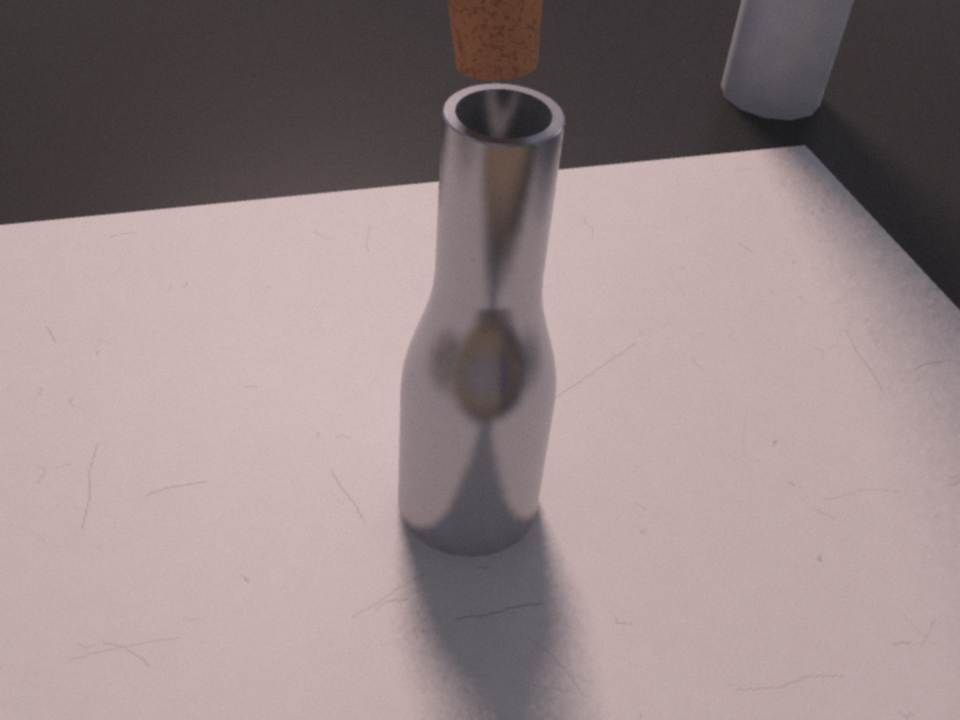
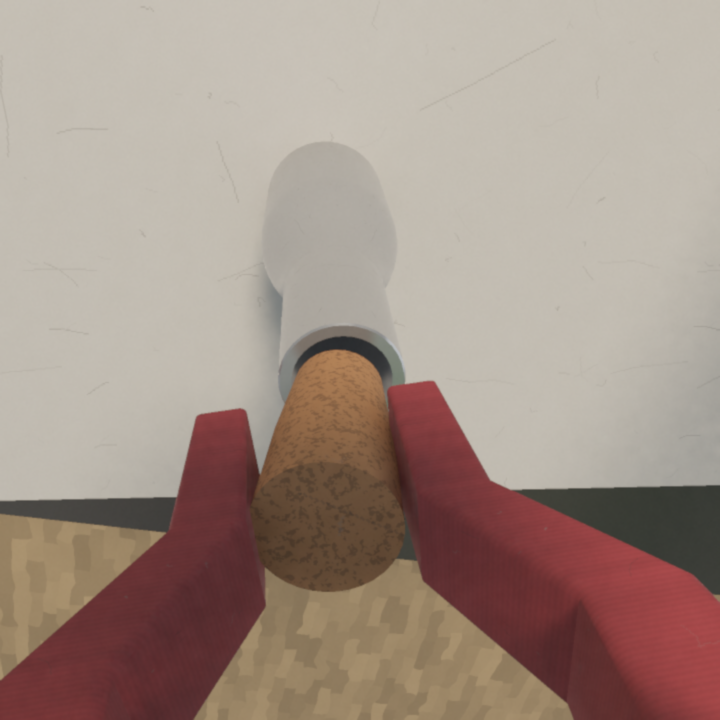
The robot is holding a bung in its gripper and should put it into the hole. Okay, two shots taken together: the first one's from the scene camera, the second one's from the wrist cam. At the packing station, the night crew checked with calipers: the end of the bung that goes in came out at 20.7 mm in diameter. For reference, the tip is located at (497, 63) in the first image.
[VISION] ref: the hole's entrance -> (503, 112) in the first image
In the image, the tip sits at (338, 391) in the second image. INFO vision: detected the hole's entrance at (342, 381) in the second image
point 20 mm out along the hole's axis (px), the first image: (512, 25)
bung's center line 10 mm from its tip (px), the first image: (495, 17)
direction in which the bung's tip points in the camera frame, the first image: [0.04, 0.78, 0.63]
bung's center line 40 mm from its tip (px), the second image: (327, 514)
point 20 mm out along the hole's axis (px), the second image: (347, 436)
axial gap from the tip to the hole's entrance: 9.9 mm
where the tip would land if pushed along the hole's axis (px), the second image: (336, 366)
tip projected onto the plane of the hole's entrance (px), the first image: (493, 105)
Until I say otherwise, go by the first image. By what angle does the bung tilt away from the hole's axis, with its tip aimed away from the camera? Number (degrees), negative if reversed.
-3.7
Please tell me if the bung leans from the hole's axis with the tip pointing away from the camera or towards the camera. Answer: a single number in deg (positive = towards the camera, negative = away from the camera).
3.7
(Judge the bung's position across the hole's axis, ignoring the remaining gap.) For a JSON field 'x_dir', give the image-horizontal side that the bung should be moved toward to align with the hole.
right
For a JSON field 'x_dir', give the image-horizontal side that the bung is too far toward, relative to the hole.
left
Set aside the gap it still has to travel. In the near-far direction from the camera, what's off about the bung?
It's too far from the camera.
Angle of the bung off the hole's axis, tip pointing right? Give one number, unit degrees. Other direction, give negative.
6.3
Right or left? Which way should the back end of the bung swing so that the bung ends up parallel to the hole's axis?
right
